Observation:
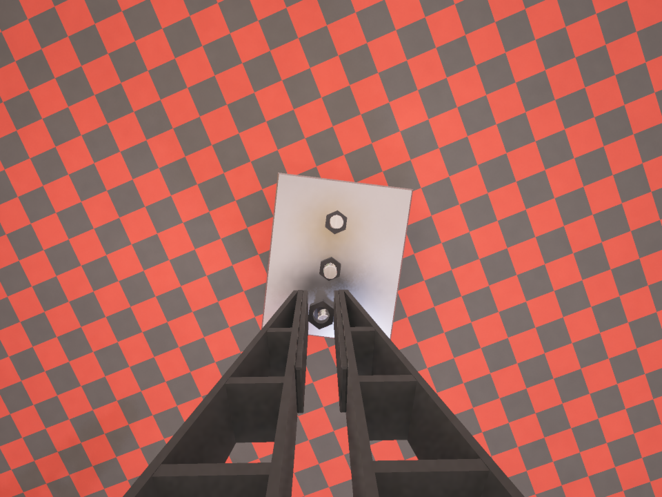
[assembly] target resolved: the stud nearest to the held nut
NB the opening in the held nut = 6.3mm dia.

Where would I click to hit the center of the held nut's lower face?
(321,312)
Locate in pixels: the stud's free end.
(323,321)
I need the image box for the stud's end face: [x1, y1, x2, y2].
[317, 314, 330, 327]
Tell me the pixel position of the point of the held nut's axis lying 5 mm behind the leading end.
(321,315)
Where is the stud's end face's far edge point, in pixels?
(323,327)
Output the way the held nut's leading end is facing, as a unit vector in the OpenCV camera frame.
[-0.01, -0.01, 1.00]
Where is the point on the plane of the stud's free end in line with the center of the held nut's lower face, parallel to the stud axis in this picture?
(321,304)
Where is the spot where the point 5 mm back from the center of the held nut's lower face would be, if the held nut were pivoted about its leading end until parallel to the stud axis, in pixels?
(320,316)
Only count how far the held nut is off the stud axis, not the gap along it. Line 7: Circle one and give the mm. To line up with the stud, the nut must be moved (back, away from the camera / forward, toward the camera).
Back, away from the camera, 7 mm
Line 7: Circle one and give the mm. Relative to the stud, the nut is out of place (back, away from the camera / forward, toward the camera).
Forward, toward the camera, 7 mm
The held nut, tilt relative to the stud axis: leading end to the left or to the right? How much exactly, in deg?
left, 1.6 degrees
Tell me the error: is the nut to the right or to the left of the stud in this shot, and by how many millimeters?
To the left, 2 millimeters
